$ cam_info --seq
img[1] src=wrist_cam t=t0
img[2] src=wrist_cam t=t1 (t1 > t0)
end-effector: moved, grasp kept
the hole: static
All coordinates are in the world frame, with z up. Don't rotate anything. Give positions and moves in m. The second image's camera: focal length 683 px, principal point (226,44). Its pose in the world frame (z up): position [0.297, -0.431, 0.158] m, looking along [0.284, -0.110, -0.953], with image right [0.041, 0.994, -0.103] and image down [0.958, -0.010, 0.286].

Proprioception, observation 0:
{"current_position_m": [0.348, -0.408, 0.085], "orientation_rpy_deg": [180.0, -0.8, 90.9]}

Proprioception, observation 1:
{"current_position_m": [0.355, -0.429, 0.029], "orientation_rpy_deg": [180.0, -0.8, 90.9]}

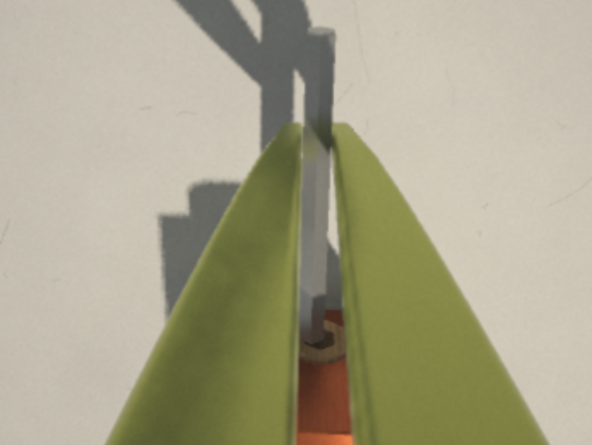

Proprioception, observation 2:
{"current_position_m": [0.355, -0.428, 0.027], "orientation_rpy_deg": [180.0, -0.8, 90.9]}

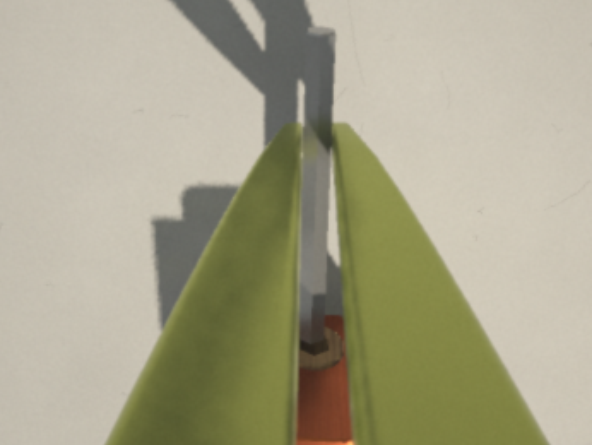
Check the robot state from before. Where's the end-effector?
[0.355, -0.428, 0.027]
